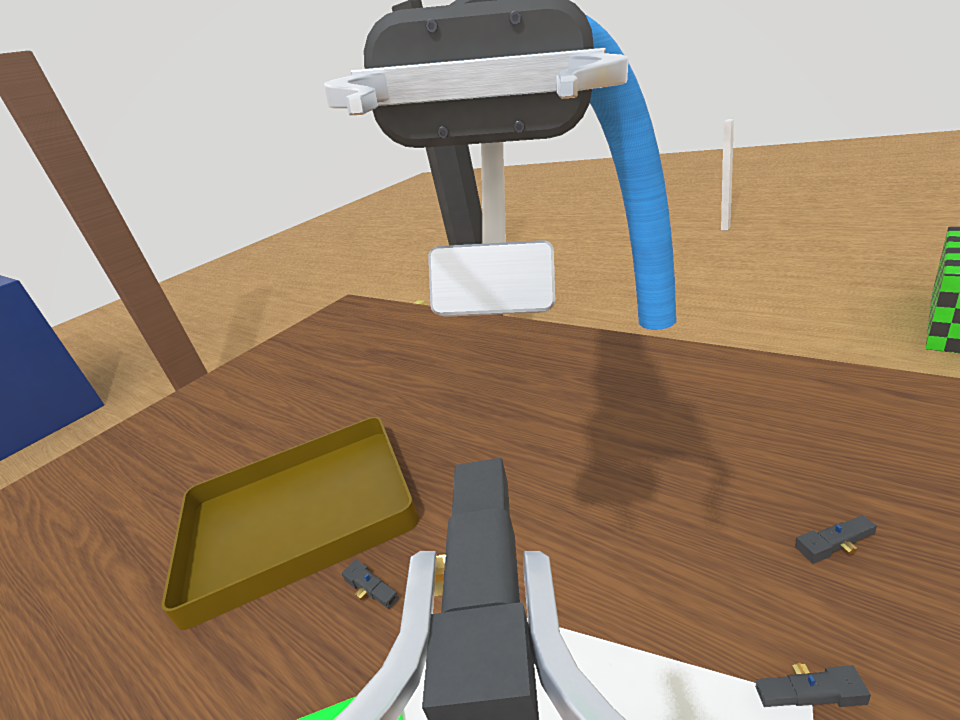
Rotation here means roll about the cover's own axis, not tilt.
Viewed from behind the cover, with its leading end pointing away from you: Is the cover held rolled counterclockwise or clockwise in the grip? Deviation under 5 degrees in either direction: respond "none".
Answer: counterclockwise

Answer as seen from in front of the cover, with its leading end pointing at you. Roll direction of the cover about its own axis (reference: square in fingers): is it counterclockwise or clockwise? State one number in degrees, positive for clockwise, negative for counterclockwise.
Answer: 12

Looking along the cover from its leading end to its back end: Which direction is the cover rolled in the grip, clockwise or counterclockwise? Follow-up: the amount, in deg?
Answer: clockwise, 12 degrees

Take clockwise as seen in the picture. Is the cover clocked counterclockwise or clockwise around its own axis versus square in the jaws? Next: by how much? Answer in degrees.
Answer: counterclockwise, 12 degrees
